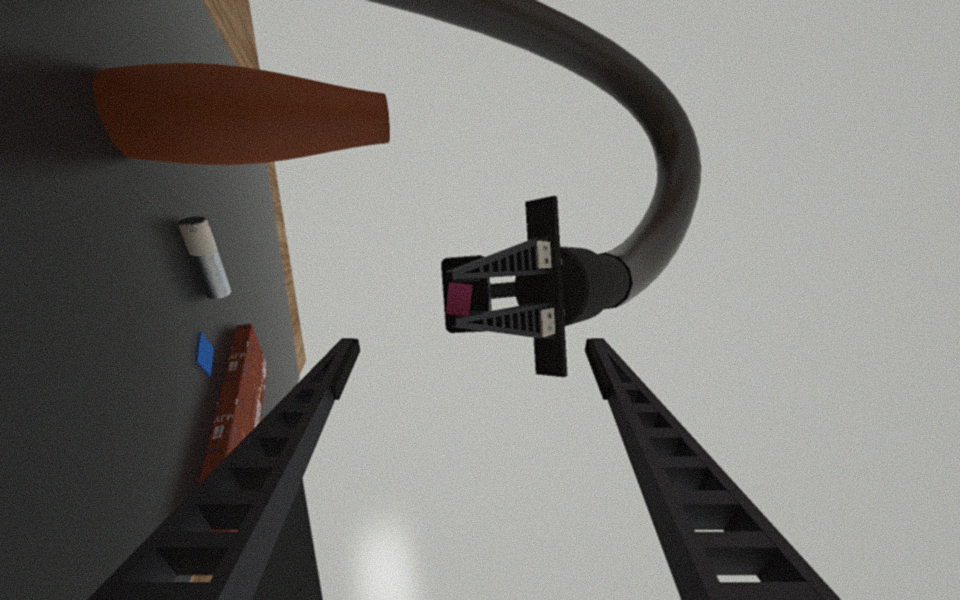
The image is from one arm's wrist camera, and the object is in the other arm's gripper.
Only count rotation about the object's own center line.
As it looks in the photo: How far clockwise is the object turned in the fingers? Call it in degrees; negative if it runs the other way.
11
